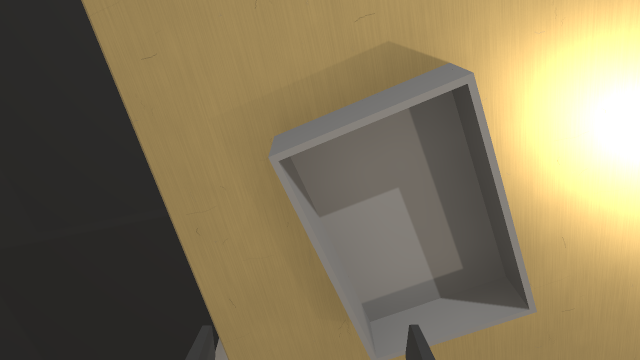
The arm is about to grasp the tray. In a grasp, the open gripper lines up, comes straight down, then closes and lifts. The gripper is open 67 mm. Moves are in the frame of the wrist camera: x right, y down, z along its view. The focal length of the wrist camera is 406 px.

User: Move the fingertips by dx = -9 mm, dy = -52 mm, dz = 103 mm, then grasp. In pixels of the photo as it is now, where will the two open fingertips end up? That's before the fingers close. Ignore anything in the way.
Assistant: [244, 185] and [356, 185]

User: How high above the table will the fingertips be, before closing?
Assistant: 14 mm

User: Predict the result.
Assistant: It's held firmly, and lifts cleanly.
